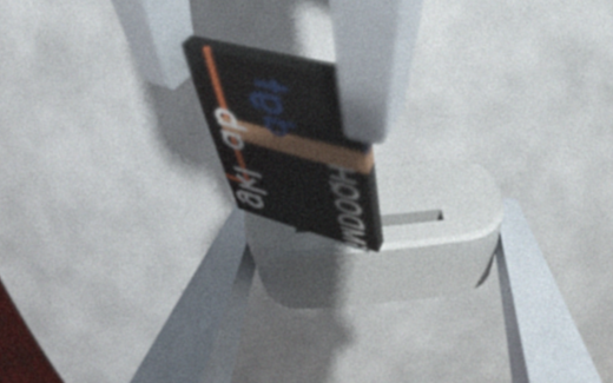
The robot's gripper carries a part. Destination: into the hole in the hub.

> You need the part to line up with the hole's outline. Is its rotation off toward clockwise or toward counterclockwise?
It's off toward clockwise.
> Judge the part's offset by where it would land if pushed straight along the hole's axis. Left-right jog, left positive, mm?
-9.6 mm
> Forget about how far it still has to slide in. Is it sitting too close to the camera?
Yes
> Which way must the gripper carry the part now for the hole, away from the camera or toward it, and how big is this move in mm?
Away from the camera, 2.9 mm.
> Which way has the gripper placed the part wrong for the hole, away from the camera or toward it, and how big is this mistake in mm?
Toward the camera, 2.9 mm.
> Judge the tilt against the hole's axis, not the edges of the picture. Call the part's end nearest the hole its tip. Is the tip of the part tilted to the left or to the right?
The tip is tilted to the right.
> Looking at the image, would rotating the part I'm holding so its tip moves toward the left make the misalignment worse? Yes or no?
No
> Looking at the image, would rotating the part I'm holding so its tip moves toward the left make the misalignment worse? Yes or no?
No
